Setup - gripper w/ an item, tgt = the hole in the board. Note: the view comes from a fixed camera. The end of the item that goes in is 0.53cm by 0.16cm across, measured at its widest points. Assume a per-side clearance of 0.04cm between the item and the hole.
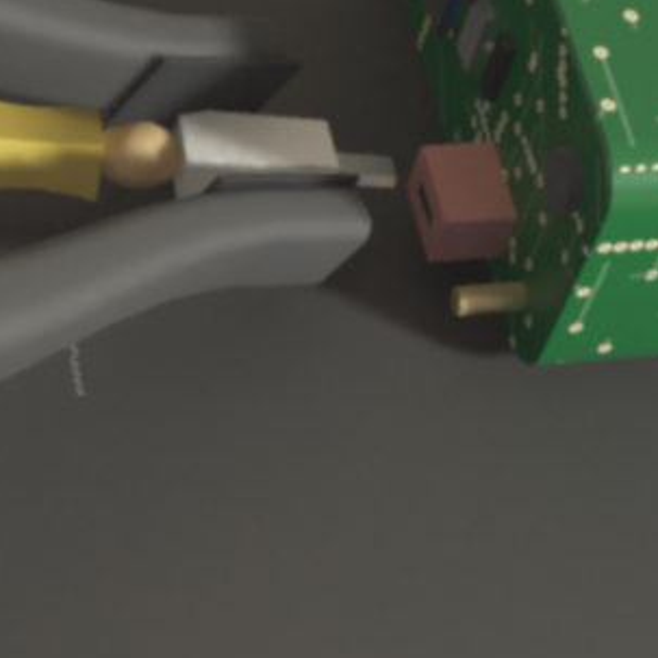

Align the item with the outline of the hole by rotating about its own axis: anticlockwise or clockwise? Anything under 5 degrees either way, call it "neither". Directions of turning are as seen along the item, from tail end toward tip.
clockwise
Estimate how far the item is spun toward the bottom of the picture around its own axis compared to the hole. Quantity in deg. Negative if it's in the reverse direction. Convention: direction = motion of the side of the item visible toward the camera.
-23
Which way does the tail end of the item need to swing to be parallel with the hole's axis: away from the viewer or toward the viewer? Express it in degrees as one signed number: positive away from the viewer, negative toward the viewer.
-6
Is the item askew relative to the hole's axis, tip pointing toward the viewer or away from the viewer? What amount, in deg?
toward, 6 degrees
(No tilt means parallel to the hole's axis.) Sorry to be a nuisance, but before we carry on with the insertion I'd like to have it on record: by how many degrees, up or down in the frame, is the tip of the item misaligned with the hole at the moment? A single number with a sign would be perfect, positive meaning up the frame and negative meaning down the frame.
-8°
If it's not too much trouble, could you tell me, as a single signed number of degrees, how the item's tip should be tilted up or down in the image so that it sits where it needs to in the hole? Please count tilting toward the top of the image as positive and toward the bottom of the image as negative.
+8°
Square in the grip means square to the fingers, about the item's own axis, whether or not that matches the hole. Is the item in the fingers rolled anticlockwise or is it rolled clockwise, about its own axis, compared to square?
anticlockwise
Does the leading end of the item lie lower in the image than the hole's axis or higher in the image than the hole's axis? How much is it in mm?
higher, 4.5 mm
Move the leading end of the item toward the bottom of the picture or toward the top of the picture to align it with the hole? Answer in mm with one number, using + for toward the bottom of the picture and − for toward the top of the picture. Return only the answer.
4.5
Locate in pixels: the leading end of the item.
(392, 172)
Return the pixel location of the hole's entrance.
(425, 204)
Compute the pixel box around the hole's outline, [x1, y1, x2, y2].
[418, 180, 433, 228]
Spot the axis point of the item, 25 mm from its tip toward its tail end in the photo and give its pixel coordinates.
(200, 158)
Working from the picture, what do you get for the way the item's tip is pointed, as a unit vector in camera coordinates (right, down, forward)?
[1.00, 0.07, 0.01]
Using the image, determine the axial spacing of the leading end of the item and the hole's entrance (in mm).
4.1 mm
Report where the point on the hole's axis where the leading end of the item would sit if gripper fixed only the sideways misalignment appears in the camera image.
(395, 206)
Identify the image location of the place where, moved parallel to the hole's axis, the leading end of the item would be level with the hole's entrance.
(423, 169)
